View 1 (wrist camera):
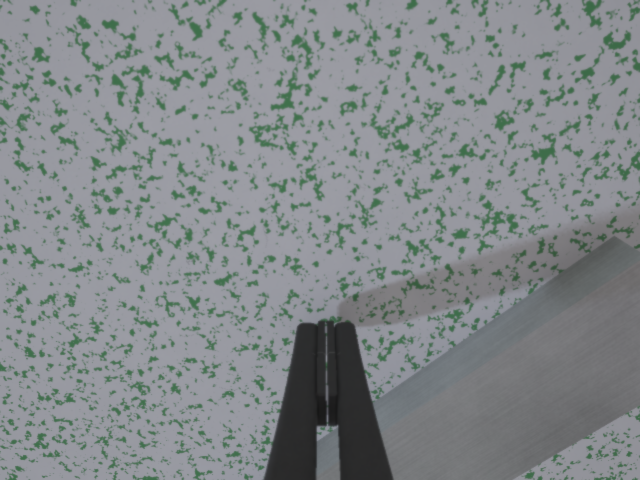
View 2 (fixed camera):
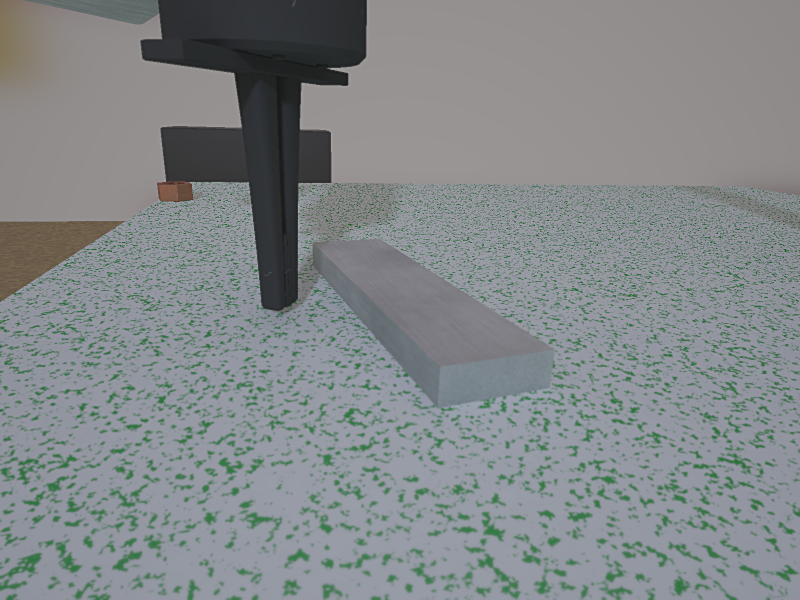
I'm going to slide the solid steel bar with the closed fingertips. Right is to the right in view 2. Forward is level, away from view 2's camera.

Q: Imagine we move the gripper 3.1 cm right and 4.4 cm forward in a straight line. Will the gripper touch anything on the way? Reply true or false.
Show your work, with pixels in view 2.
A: Path of the gripper's tip: [280, 304] to [353, 279]
Height above the table: 0.6 cm to 0.6 cm
After 3.1 cm, a finger hits the solid steel bar at [340, 268].
Answer: true
